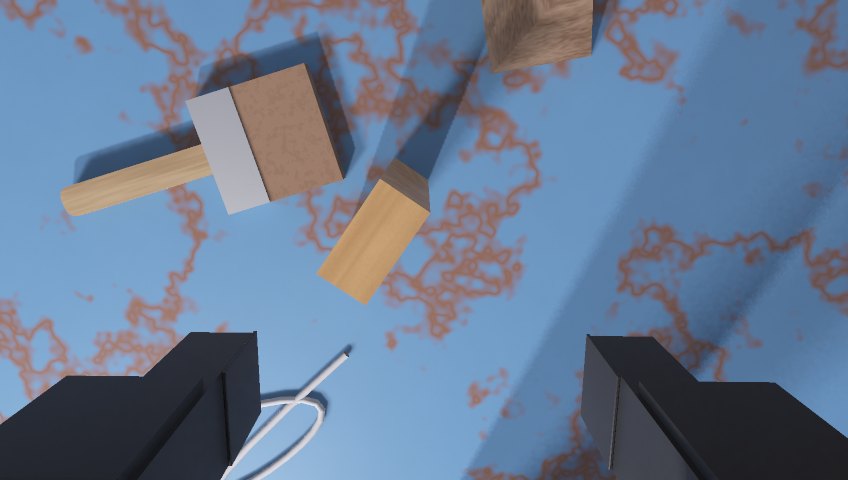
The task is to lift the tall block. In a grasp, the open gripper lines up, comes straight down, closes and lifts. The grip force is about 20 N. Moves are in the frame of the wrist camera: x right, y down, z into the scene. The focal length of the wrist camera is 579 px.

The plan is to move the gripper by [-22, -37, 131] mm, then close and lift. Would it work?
Yes.

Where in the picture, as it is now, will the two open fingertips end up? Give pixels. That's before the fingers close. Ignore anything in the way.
[293, 222] and [452, 224]

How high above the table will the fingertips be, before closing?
96 mm
